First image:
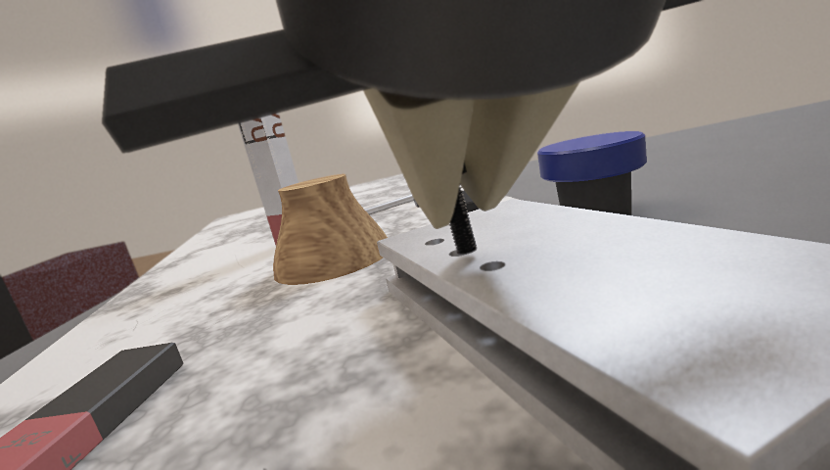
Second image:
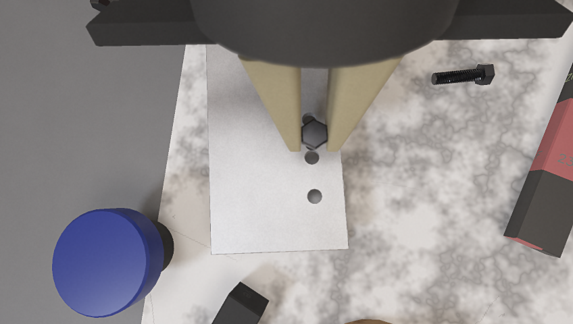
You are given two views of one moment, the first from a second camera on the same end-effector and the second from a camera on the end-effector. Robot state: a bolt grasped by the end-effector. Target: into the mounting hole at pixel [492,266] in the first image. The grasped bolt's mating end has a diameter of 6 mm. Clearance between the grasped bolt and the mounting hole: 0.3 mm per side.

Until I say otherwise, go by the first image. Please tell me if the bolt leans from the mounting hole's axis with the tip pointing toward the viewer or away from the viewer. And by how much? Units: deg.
1° toward

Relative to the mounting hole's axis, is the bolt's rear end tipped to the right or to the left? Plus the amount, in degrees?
4° left

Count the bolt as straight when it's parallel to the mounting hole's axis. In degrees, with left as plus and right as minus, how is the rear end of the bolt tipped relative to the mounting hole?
+4°

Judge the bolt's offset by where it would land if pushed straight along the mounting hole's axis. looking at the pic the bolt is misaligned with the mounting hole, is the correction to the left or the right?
to the right

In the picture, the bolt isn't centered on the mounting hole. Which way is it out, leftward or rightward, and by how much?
Leftward, 5.8 mm

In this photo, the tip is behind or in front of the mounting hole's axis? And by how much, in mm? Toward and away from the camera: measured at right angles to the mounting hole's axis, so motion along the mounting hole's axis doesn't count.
9.9 mm behind
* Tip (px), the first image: (467,251)
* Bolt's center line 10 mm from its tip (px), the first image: (458,216)
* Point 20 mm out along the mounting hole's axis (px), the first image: (479,188)
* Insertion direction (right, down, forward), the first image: [0.21, 0.94, 0.26]
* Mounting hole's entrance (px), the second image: (309,119)
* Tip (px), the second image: (311,143)
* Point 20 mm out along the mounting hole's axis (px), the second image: (307,105)
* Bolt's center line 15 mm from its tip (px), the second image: (313,138)
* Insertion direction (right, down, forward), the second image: [0.11, 0.12, 0.99]
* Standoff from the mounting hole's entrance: 1.7 mm
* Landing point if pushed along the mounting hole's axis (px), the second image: (311,144)
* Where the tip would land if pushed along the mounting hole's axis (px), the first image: (468,257)

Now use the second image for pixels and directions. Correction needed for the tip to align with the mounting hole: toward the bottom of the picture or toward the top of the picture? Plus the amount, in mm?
11.4 mm up

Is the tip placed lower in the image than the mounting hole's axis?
Yes
